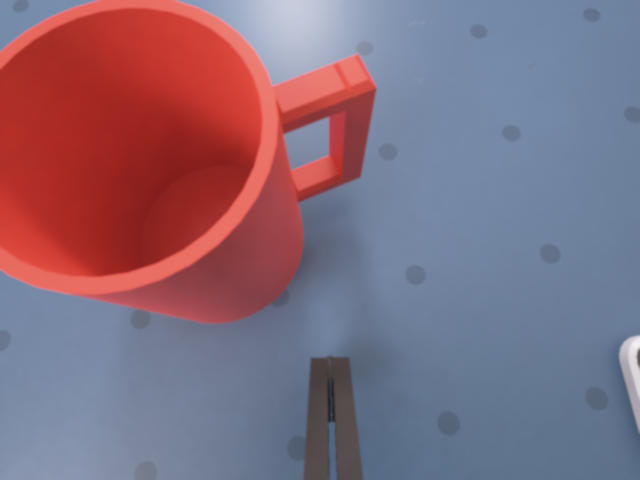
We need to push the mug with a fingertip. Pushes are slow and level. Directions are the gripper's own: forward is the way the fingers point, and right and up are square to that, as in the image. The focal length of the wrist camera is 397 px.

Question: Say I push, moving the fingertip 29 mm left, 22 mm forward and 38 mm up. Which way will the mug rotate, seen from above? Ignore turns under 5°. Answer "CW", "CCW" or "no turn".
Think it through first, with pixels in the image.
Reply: The push goes from [330, 376] to [256, 266].
In the image, it goes mostly up.
The center of mass is at [207, 201]. Projected to the push's height, it's at [226, 225].
The push's line passes through the center of mass.
Pushing up, through the center of mass, slides it with almost no turn.
Answer: no turn

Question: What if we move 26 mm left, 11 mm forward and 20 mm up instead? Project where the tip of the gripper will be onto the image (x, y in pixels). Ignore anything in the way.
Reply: [263, 317]

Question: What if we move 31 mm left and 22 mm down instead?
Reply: [252, 427]

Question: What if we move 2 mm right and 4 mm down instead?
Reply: [335, 384]

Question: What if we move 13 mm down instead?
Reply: [331, 405]
